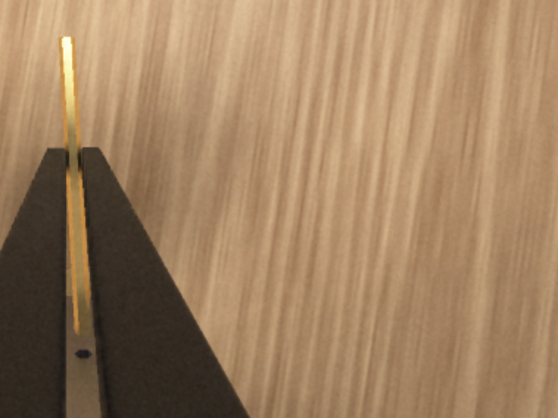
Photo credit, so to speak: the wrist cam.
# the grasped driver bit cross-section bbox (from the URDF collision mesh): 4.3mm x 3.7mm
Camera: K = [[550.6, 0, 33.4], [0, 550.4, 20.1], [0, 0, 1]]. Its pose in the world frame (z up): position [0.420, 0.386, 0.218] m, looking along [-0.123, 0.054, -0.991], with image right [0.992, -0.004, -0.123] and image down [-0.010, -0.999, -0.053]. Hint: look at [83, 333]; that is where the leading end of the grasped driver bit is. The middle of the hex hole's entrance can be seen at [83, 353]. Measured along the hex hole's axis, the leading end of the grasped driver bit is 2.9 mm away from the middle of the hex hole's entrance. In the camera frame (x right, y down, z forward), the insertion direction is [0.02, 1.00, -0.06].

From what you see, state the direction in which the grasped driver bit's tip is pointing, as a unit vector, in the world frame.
[0.05, -1.00, 0.01]
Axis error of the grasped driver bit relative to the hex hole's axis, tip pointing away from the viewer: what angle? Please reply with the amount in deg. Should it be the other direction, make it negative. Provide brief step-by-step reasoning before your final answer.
If it were straight, the grasped driver bit would be seen about 64° from end-on
It's seen about 64° from end-on
Its tail end leans 64 - 64 = 0°
Final answer: 0
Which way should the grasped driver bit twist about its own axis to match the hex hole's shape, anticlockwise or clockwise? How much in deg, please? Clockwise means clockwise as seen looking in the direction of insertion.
Hard to tell from this view: somewhere between 23 degrees clockwise and 14 degrees anticlockwise. A closer look or another angle would help.
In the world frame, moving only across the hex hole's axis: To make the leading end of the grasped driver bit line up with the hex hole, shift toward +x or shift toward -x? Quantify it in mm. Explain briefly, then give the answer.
Move to the right ≈ 0.0 mm, along [1.00, 0.01, -0.04]
Move away from the viewer ≈ -4.0 mm, along [-0.04, 0.00, -1.00]
x: 0.0 × 1.0 + -4.0 × -0.04 = 0.2 mm
Final answer: 0.2 mm +x
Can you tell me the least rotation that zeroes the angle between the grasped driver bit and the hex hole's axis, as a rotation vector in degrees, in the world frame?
[0, 0, -2]
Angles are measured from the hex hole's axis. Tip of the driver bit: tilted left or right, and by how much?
Right by 2°
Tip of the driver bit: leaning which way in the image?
Right
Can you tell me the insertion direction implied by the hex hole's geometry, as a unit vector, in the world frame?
[0.01, -1.00, 0.00]
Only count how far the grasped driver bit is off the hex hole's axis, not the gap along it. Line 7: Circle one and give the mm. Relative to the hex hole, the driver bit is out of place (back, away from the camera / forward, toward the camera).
Back, away from the camera, 4.0 mm
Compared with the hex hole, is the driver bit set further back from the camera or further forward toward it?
Further back
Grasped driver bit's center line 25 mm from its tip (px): [77, 233]
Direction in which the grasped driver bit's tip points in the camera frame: [0.05, 1.00, -0.07]
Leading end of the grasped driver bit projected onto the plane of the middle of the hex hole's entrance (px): [83, 345]
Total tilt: 2 degrees
